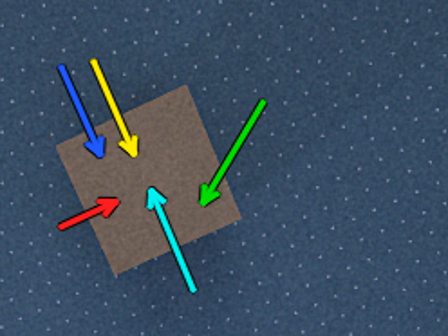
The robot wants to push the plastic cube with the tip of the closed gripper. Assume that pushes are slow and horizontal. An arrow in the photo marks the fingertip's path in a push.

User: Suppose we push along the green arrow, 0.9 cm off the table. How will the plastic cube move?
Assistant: It slides, and turns clockwise by about 45° (seen from above).
